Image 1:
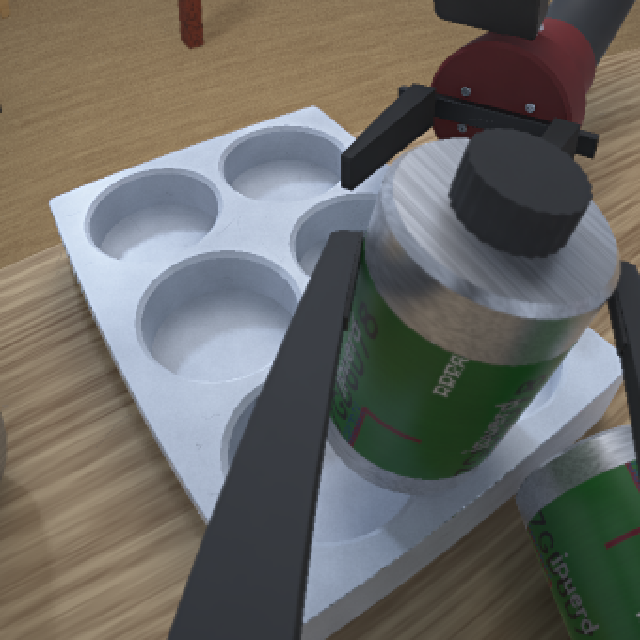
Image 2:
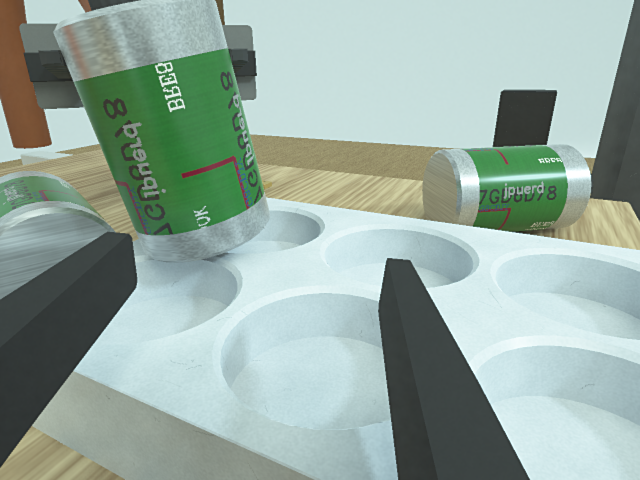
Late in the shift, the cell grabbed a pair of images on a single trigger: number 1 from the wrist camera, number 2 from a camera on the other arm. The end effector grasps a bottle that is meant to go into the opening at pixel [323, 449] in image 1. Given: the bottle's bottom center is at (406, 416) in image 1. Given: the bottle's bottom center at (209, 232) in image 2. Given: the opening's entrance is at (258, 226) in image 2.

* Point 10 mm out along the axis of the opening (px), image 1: (321, 433)
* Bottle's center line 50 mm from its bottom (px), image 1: (456, 318)
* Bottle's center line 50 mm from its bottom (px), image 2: (171, 117)
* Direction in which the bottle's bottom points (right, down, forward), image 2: [0.19, 0.88, 0.43]
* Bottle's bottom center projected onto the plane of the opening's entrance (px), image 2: (210, 243)
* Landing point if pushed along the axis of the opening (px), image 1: (405, 424)
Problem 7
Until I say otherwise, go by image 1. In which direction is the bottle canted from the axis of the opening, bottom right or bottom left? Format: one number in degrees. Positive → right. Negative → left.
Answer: -10.6
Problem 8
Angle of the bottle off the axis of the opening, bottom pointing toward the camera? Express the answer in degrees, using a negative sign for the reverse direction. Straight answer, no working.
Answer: -1.3
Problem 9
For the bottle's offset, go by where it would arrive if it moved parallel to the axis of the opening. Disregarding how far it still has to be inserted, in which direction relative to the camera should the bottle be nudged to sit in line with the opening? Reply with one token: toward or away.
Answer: toward
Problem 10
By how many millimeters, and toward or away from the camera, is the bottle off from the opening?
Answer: 10.5 mm away from the camera.
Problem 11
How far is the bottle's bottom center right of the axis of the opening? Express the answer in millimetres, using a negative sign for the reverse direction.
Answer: 25.6
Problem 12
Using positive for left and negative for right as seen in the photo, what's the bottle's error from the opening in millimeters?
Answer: -25.6 mm
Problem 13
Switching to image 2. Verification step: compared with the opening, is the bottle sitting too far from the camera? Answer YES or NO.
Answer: NO
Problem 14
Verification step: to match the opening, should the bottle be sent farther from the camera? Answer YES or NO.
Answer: YES
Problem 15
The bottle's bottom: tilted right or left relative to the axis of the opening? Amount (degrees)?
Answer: Right, 10.7°
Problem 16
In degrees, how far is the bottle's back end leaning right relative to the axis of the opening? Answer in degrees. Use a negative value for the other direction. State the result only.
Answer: -10.7
